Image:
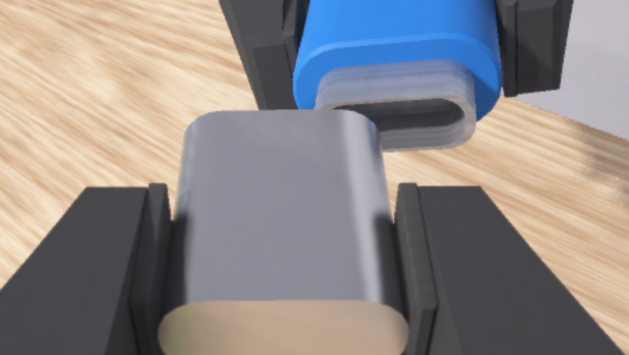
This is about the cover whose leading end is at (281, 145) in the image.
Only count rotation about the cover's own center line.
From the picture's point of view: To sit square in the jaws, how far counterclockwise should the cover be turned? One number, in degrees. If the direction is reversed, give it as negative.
0

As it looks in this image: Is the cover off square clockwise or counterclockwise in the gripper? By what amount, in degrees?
0°

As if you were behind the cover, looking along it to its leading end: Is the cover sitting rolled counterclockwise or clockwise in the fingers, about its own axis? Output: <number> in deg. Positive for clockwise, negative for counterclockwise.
0
